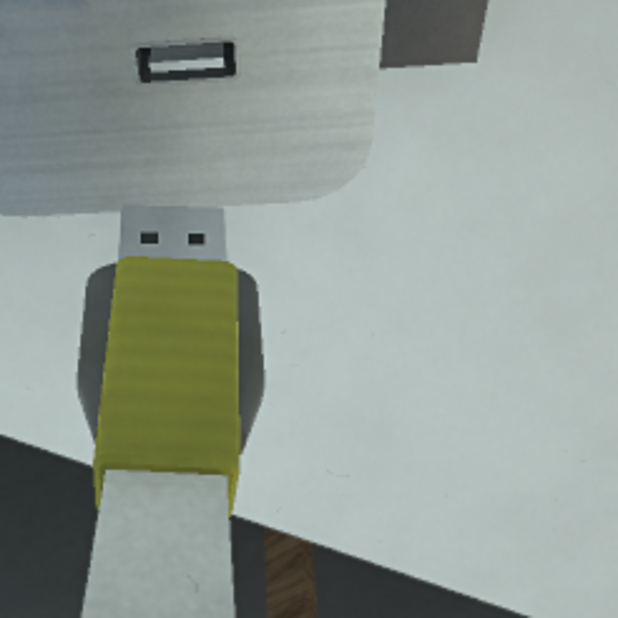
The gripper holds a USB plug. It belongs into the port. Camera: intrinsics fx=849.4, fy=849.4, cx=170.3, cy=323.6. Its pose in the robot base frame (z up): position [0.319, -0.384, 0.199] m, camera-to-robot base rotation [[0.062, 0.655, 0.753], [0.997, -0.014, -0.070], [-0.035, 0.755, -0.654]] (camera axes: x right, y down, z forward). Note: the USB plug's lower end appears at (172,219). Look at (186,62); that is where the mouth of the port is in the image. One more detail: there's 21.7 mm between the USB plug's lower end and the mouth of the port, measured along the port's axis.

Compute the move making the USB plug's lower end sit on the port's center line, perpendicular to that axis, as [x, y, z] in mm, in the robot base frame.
[-7.2, 1.4, 0.0]

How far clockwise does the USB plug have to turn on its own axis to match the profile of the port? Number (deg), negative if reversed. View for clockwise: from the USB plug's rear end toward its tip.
-8

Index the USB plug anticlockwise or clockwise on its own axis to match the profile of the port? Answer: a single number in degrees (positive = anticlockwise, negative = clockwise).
8

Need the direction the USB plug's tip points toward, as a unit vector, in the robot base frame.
[0.00, -0.03, -1.00]

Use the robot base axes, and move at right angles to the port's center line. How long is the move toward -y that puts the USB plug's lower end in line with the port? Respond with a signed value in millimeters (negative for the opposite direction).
-1

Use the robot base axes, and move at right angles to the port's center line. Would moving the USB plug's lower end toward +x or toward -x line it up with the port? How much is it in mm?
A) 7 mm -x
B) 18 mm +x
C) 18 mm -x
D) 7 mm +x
A

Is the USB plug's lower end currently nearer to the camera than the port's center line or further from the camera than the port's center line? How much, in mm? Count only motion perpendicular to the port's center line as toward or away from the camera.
7 mm further

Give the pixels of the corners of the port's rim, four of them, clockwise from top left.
(134,48), (234,40), (236,76), (139,82)

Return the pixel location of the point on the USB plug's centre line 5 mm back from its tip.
(172,248)

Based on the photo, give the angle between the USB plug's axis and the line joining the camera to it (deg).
42

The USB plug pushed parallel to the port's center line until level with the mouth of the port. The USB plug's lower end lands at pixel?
(178,110)

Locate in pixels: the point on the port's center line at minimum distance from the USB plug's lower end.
(181,170)
